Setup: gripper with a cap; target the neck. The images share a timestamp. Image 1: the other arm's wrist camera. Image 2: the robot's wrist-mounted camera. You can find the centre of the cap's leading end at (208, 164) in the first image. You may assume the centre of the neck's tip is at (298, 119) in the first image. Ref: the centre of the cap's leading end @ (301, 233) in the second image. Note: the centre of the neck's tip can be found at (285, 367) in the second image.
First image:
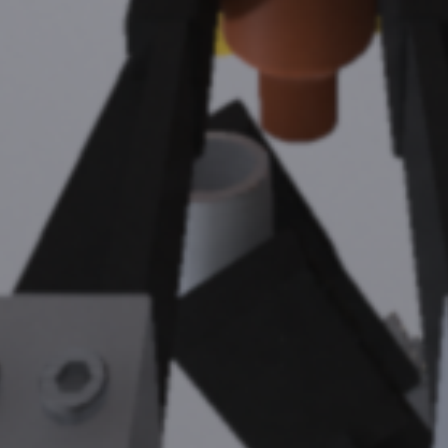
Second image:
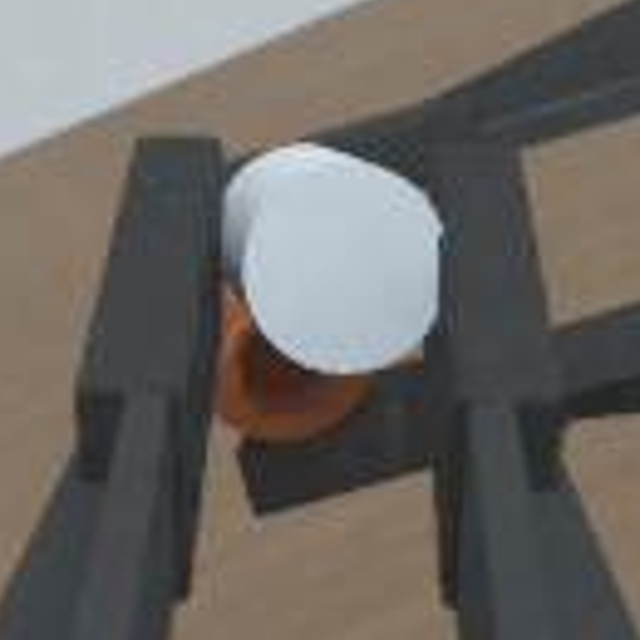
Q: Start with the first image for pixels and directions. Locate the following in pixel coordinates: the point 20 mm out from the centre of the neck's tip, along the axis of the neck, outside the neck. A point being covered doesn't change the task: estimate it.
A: (298, 230)

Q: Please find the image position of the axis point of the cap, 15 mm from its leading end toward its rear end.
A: (213, 256)

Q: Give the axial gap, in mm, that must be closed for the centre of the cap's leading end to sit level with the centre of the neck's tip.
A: 3.7 mm

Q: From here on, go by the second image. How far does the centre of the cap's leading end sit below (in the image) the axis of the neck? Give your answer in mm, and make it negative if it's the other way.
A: -14.3

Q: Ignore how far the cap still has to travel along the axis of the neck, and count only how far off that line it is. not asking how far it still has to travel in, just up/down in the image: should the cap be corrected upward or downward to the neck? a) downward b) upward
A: a

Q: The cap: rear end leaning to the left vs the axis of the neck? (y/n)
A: no

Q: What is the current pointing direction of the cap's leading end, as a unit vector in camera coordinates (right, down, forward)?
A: [-0.18, 0.03, 0.98]

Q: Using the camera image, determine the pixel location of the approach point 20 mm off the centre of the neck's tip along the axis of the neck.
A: (293, 409)

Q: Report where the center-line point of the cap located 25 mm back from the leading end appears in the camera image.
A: (344, 265)

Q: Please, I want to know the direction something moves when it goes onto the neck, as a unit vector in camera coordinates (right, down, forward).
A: [-0.07, 0.03, 1.00]

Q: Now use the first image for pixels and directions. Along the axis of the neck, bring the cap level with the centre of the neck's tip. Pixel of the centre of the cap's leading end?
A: (208, 143)

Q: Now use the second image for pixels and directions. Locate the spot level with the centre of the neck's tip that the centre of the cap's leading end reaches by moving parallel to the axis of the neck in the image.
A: (299, 229)

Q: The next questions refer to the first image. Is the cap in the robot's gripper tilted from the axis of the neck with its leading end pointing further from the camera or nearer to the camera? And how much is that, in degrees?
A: further, 6 deg

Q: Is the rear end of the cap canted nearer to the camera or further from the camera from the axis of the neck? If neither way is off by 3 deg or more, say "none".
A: nearer
